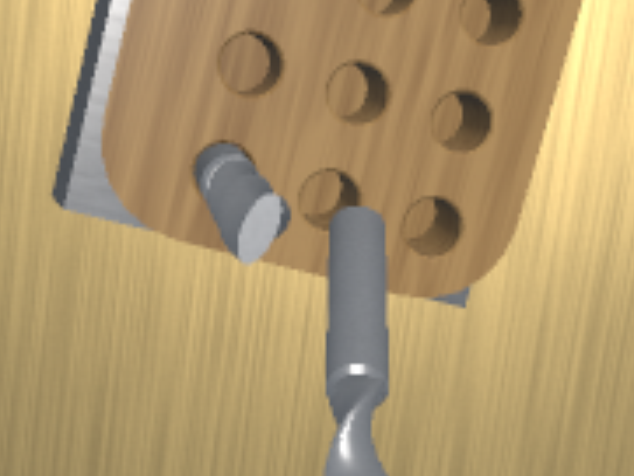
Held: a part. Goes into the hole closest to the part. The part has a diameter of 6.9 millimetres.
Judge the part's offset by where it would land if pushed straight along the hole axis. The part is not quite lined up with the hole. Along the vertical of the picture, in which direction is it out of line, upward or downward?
Downward
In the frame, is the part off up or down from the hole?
down
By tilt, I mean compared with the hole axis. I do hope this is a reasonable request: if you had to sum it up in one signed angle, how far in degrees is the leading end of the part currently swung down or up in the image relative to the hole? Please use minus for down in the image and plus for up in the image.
+28°
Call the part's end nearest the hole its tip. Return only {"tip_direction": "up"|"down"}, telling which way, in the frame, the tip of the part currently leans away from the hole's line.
{"tip_direction": "up"}
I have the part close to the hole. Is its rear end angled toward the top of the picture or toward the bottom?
Bottom
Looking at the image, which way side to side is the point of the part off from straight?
Right
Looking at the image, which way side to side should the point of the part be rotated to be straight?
Left
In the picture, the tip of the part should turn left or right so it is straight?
left
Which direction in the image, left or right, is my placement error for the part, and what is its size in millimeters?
Right, 2.8 mm
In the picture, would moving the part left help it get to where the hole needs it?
Yes
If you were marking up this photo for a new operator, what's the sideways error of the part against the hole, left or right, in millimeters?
Right, 2.8 mm
